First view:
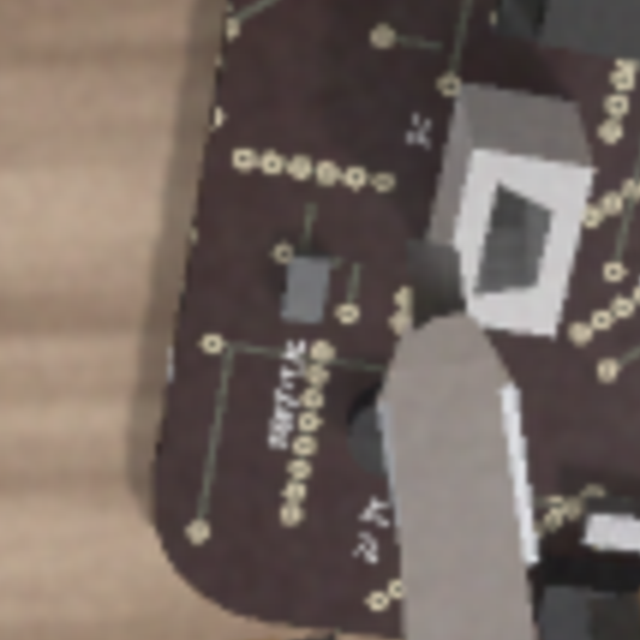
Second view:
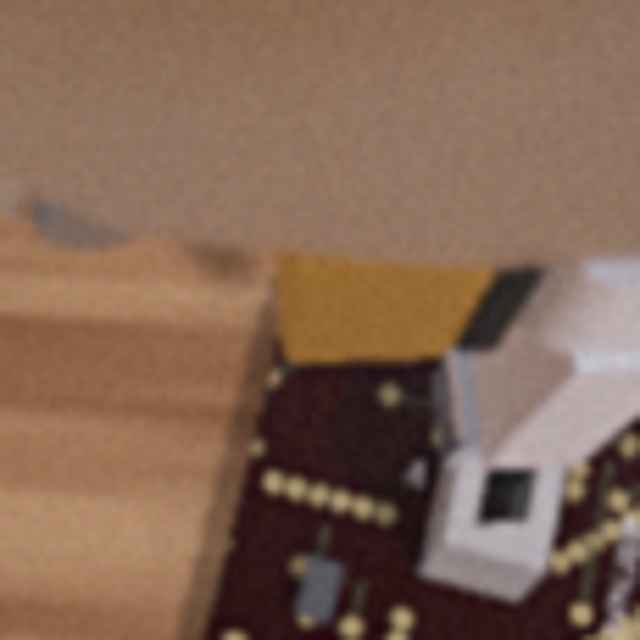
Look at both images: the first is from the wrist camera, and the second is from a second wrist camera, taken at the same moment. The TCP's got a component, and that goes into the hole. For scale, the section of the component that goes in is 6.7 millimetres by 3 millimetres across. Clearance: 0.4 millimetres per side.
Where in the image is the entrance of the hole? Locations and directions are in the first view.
(514, 244)
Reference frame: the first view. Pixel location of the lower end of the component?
(436, 276)
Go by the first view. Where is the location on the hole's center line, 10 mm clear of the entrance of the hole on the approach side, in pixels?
(530, 316)
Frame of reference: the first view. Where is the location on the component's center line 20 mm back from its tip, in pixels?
(456, 461)
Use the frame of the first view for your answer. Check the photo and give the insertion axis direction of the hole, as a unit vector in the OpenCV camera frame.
[-0.13, -0.57, 0.81]
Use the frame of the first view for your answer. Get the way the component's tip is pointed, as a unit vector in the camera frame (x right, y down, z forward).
[-0.11, -0.63, 0.77]
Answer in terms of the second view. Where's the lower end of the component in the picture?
(456, 425)
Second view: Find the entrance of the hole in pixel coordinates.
(509, 483)
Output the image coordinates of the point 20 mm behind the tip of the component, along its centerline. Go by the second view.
(508, 358)
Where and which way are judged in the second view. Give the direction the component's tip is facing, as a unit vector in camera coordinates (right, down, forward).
[0.05, 0.32, 0.95]
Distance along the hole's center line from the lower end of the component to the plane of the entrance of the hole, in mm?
8 mm
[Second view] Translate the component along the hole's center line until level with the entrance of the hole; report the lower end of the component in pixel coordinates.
(437, 454)
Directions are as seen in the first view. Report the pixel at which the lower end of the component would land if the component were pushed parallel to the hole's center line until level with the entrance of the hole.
(427, 220)
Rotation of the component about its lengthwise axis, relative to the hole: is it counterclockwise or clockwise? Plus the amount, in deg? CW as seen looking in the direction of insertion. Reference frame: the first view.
18 deg counterclockwise
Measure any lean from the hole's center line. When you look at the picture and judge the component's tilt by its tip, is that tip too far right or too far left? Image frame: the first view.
The tip is too far right.
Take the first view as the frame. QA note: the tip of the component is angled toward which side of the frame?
Right
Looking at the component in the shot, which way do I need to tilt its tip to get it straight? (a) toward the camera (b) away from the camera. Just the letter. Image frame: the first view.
b
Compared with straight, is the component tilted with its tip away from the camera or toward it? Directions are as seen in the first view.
It's tilted with its tip toward the camera.
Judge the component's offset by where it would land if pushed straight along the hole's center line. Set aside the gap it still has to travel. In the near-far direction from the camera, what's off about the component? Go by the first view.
It's too near the camera.
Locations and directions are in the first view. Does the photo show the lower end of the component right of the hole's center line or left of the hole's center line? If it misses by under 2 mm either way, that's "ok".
left
